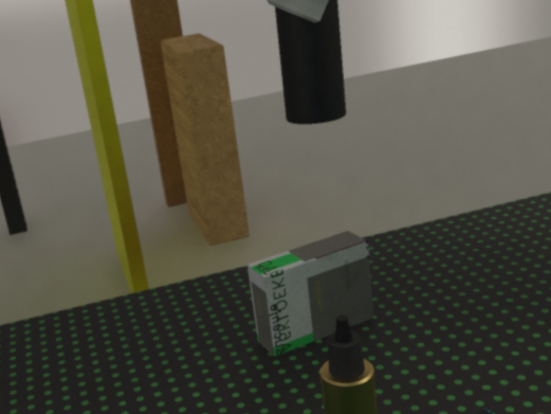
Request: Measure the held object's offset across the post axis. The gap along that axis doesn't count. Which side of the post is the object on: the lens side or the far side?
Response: the lens side
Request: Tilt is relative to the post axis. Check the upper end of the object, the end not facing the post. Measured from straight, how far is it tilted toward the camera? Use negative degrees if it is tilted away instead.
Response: -3°
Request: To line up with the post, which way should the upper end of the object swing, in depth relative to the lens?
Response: Toward the lens
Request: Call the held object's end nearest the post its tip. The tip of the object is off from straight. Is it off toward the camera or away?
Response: toward
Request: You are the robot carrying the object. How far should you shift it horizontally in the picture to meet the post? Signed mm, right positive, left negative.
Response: +1.8 mm
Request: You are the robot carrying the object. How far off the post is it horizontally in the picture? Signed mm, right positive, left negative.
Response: -1.8 mm
